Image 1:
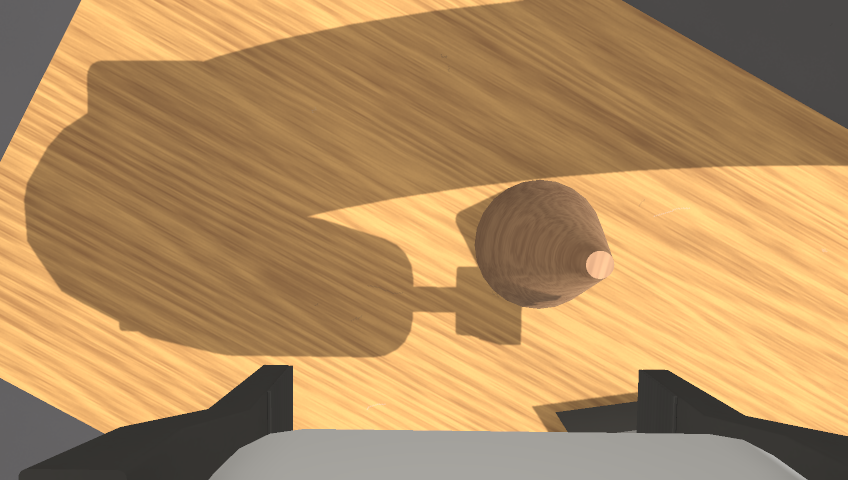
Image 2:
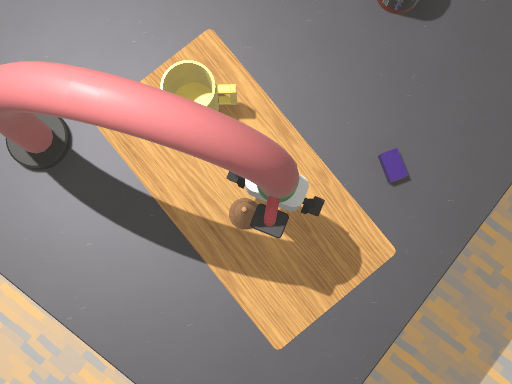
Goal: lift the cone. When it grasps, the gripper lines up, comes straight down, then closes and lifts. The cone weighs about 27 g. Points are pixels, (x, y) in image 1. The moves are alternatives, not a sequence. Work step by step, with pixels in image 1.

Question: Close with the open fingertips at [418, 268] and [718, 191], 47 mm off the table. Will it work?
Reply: Way in: clear.
The fingers overlap it by 22 mm from their tips.
Width at the pads: 18 mm
Once gripped, the pads press on it about 15° from head-on.
Weight: about 27 g
Center of mass: [552, 249], 4 mm horizontally from the middle of where it's gripped
The pads can hold that.
Answer: Yes.

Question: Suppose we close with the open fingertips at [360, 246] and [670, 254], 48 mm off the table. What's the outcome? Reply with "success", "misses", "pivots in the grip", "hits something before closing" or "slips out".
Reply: Way in: clear.
The fingers overlap it by 21 mm from their tips.
Width at the pads: 18 mm
Once gripped, the pads press on it about 15° from head-on.
Weight: about 27 g
Center of mass: [552, 249], 1 mm horizontally from the middle of where it's gripped
The pads can hold that.
Answer: success

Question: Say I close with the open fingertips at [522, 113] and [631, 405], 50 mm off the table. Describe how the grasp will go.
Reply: Way in: clear.
The fingers overlap it by 19 mm from their tips.
Width at the pads: 16 mm
Once gripped, the pads press on it about 15° from head-on.
Weight: about 27 g
Center of mass: [552, 249], 0 mm horizontally from the middle of where it's gripped
The pads can hold that.
Answer: It's held firmly, and lifts cleanly.

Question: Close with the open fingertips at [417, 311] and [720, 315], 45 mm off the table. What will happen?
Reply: Way in: clear.
The fingers overlap it by 9 mm from their tips.
They only catch its edge, so the first finger pushes it aside.
Answer: A finger catches its edge, and pushes it aside.

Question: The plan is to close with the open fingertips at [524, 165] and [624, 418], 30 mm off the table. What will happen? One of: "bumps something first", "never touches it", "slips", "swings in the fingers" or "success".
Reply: Way in: clear.
The fingers overlap it by 39 mm from their tips.
Width at the pads: 28 mm
Once gripped, the pads press on it about 15° from head-on.
Weight: about 27 g
Center of mass: [552, 249], 0 mm horizontally from the middle of where it's gripped
The pads can hold that.
Answer: success

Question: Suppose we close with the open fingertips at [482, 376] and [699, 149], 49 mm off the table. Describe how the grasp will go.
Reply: Way in: clear.
The fingers overlap it by 20 mm from their tips.
Width at the pads: 17 mm
Once gripped, the pads press on it about 15° from head-on.
Weight: about 27 g
Center of mass: [552, 249], 2 mm horizontally from the middle of where it's gripped
The pads can hold that.
Answer: It's held firmly, and lifts cleanly.
